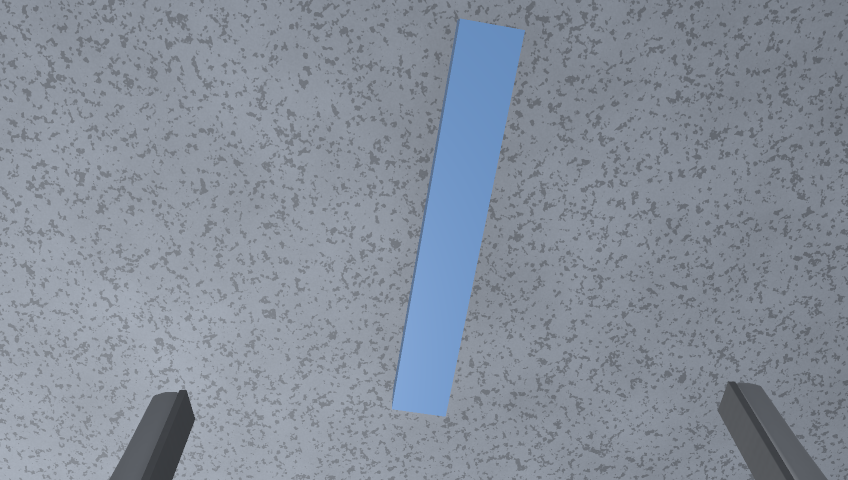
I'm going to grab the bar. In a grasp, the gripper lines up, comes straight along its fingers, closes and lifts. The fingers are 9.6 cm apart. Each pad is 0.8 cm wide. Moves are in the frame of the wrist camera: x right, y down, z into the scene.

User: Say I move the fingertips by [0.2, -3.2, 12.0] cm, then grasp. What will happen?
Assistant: It's held firmly, and lifts cleanly.
